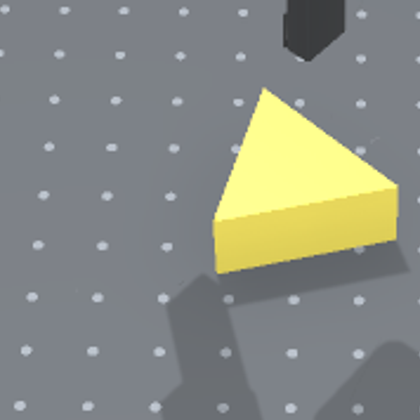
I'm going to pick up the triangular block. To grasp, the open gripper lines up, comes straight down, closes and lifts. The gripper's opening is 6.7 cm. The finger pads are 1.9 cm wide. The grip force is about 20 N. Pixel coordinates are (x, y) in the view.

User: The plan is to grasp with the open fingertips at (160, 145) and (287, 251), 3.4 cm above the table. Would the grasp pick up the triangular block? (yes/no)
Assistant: no
